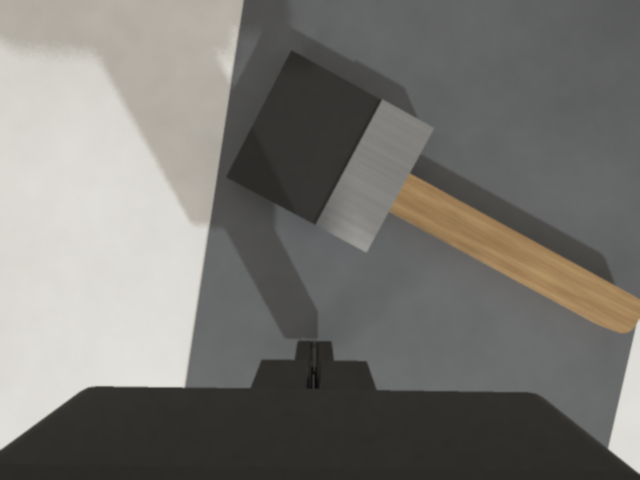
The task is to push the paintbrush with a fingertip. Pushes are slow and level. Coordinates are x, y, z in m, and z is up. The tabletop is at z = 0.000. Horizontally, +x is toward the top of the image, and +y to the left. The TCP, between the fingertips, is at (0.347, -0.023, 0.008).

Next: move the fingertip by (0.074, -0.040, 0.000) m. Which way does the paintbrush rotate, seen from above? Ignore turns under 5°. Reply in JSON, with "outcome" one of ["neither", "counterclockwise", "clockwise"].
{"outcome": "neither"}

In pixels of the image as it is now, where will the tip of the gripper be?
(400, 198)
